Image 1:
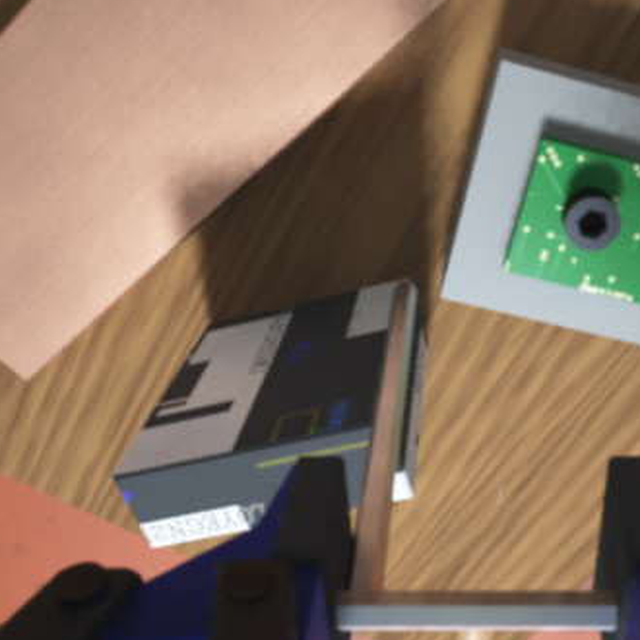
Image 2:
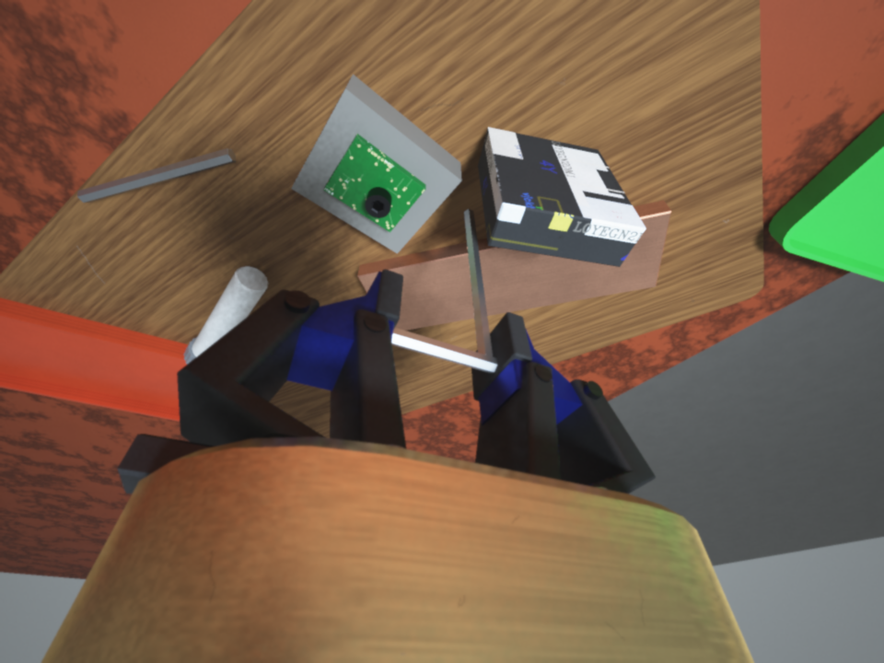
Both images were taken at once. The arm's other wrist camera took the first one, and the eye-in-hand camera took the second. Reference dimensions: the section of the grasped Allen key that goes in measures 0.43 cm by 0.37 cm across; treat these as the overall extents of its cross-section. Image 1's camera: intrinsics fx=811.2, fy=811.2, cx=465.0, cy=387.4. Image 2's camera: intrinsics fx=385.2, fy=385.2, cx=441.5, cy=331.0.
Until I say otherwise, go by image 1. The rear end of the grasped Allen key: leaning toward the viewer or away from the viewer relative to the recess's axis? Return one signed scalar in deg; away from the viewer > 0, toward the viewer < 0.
3
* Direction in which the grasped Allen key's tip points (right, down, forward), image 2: [-0.01, -0.72, 0.69]
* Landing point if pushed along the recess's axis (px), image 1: (405,289)
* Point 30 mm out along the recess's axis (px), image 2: (367,253)
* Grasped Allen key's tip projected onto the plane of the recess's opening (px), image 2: (468,213)
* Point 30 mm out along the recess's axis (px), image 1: (619,293)
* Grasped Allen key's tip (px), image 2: (468,213)
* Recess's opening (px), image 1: (592,224)
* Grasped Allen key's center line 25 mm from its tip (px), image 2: (473,249)
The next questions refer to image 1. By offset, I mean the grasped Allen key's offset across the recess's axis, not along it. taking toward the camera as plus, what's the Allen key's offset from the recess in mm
-9.5 mm
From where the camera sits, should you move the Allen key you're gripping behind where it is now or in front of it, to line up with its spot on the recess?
In front
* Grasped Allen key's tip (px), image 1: (405,289)
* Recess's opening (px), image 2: (377,206)
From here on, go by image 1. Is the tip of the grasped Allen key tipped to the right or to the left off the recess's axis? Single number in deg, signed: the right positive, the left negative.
0
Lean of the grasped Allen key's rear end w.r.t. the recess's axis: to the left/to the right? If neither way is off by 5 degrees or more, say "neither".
neither
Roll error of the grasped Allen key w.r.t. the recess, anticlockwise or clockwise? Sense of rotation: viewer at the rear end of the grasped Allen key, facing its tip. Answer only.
Anticlockwise
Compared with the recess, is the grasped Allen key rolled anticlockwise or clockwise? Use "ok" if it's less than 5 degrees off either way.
Anticlockwise
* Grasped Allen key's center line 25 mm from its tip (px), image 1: (395,359)
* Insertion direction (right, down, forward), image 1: [0.01, -0.51, 0.86]
